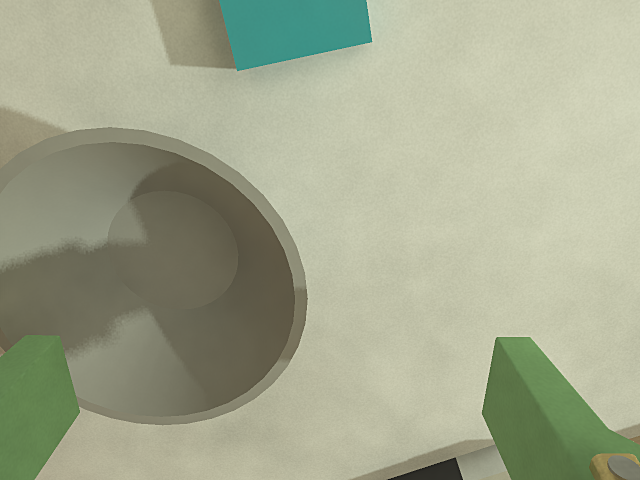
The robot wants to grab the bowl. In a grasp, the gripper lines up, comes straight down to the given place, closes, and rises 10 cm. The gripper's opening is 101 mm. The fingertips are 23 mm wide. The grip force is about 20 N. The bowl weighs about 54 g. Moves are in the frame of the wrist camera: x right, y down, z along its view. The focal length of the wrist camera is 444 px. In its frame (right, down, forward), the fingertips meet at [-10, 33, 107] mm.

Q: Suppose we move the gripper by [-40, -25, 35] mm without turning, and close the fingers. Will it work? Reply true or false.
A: true

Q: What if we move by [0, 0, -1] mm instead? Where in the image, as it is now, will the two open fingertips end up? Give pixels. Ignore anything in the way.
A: [69, 376] and [489, 378]

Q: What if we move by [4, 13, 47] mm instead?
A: [157, 372] and [447, 373]

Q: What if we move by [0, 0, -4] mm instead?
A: [60, 381] and [495, 383]
